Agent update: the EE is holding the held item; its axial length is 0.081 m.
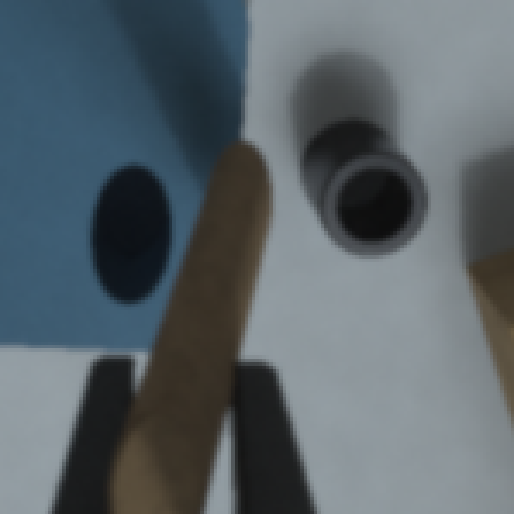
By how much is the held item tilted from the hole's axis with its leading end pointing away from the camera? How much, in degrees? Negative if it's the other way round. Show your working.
Leading end at (240, 203)
50 mm back along its center line: (195, 360)
If it were straight, that would be at (260, 371)
The difference has a component of 12.4 px closer to the camera
At about 10.47 px/mm, that's 12.4 / 10.47 = 1.2 mm
Its rear end leans asin(1.2 / 50) = 1° that way, so its leading end points farther from the camera
So: +1

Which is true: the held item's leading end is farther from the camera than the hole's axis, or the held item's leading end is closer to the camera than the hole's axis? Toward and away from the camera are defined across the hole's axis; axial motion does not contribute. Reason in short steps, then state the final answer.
Leading end at (240, 203), hole at (131, 234)
Gap along the axis ≈ 6.4 mm
Pushed straight in, it lands at (238, 186)
Its miss has a component of 44.0 px closer to the camera
Scale that way ≈ 8.27 px/mm
Offset = 44.0 / 8.27 = 5.3 mm
So: Closer

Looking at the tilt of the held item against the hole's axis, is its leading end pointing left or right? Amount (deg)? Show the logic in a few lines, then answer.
Leading end at (240, 203)
50 mm back along its center line: (195, 360)
If it were straight, that would be at (260, 371)
The difference has a component of 64.2 px left
At about 10.95 px/mm, that's 64.2 / 10.95 = 5.9 mm
Its rear end leans asin(5.9 / 50) = 7° that way, so its leading end points right
So: Right, 7 degrees
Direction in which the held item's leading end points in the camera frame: [0.09, -0.12, 0.99]
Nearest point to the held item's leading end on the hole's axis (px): (130, 252)
